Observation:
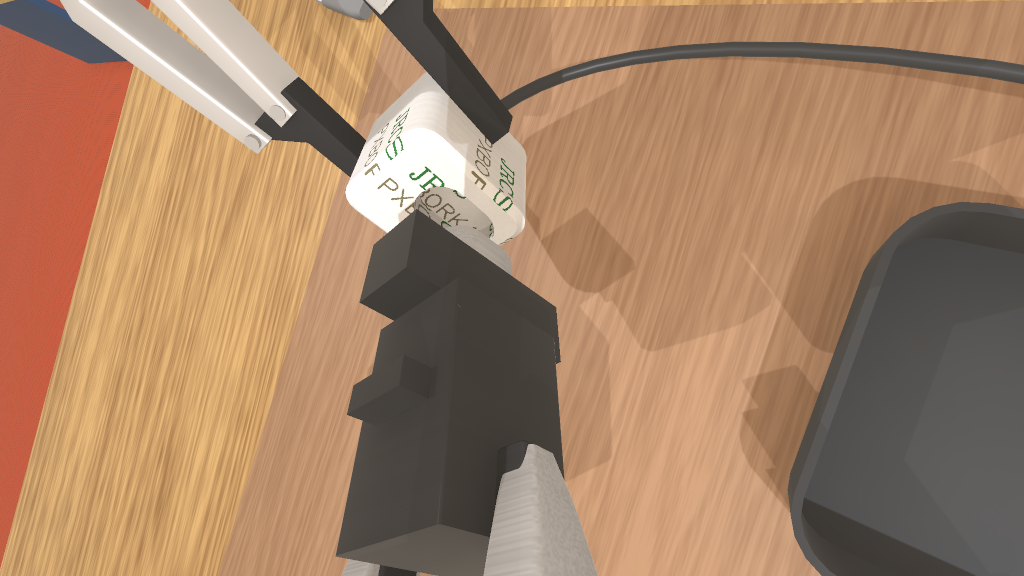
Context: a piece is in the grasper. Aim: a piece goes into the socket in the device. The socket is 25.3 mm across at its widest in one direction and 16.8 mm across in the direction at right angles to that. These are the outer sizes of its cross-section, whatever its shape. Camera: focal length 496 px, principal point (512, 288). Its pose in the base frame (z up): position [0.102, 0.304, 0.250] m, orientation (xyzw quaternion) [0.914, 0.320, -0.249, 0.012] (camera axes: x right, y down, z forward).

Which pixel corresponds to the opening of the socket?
(454, 220)

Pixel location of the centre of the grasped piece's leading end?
(473, 252)

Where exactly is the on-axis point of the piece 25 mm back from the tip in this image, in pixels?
(468, 332)

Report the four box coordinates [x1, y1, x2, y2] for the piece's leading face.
[435, 225, 509, 276]

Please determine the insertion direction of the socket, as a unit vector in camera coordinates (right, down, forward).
[0.03, -0.74, 0.68]

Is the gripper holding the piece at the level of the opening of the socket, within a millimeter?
no

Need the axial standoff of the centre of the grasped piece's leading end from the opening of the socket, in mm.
16.9

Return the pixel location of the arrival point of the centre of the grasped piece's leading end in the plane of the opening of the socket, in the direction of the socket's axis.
(478, 211)

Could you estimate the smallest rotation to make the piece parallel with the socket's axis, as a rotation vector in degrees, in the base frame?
[-1, -3, -1]

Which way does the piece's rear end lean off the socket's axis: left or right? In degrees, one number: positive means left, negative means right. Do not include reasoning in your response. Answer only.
-3

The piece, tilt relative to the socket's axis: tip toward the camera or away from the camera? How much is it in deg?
2 deg toward

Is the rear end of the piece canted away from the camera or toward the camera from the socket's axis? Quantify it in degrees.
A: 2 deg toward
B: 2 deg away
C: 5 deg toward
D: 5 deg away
B

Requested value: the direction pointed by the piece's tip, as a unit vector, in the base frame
[-0.75, 0.48, -0.46]

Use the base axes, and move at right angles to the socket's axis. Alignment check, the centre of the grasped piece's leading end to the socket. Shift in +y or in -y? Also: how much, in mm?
6.3 mm -y

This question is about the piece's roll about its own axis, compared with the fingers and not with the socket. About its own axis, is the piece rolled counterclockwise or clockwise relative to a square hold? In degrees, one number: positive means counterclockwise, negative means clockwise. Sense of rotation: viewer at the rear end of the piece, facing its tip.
0

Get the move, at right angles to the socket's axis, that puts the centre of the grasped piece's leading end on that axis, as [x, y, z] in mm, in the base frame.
[-4.5, -6.3, 0.4]

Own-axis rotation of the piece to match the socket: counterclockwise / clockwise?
clockwise

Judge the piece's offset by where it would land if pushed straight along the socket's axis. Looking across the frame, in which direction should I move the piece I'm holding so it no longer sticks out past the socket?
To the left.

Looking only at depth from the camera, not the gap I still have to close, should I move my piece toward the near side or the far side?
Toward the far side.
